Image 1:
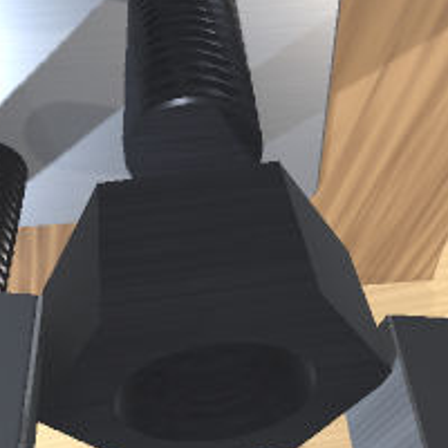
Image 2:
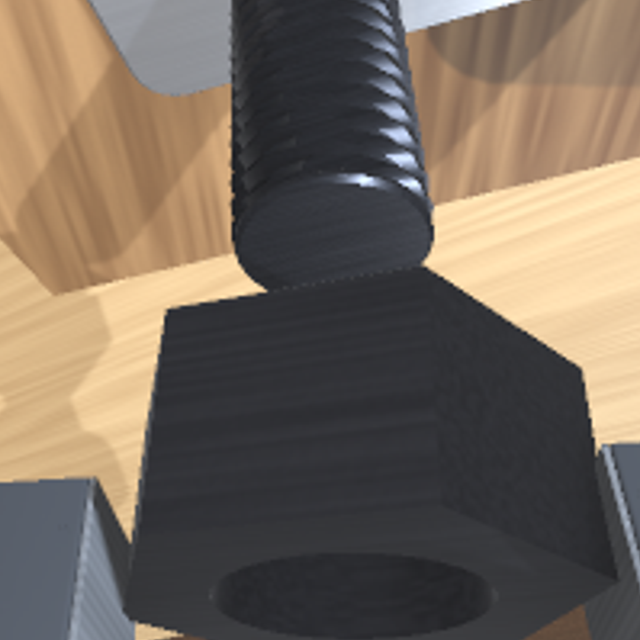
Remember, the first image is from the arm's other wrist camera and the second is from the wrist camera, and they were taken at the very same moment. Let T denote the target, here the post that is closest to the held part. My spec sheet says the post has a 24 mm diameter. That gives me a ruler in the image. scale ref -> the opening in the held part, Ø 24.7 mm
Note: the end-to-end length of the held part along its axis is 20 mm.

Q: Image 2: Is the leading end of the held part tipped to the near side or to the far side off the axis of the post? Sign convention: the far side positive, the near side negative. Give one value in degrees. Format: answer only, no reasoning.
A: 0
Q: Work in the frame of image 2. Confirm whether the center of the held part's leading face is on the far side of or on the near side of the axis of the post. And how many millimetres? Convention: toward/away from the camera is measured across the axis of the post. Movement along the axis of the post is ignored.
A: 3 mm to the near side
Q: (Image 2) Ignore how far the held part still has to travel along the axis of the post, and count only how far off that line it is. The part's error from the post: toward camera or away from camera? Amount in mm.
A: Toward camera, 3 mm.
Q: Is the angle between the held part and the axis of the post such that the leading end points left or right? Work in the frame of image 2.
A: Right
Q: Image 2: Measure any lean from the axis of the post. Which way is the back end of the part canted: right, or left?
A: It's canted left.
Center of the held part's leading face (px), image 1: (196, 268)
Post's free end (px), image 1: (193, 157)
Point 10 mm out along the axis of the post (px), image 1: (197, 199)
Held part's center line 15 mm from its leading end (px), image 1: (210, 359)
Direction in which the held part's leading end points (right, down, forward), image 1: [-0.10, -0.73, 0.68]
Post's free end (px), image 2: (334, 249)
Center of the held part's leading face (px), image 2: (350, 396)
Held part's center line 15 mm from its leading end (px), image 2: (351, 542)
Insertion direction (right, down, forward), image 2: [-0.05, -0.84, 0.55]
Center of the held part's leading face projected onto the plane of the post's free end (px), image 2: (335, 232)
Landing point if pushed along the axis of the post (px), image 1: (189, 170)
